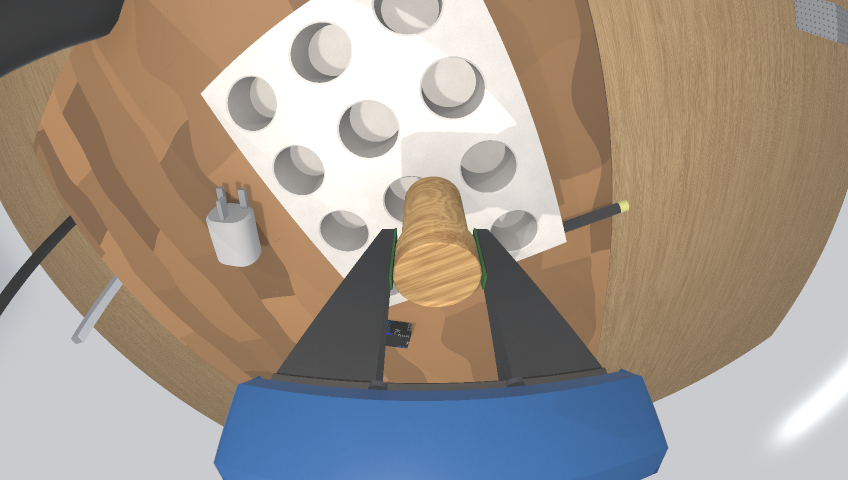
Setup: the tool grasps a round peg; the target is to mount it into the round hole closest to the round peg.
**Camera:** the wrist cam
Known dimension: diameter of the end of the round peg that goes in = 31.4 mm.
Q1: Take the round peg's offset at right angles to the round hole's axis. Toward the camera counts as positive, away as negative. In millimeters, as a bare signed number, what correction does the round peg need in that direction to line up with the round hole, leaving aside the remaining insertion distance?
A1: -4.4
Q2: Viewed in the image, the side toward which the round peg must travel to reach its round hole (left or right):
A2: Left
